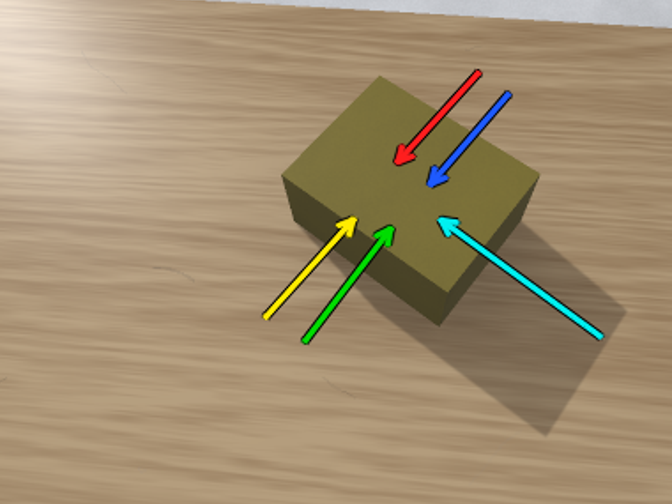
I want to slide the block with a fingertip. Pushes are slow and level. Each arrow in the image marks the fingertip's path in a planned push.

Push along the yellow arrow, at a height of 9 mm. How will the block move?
It slides, and turns clockwise by about 15° (seen from above).
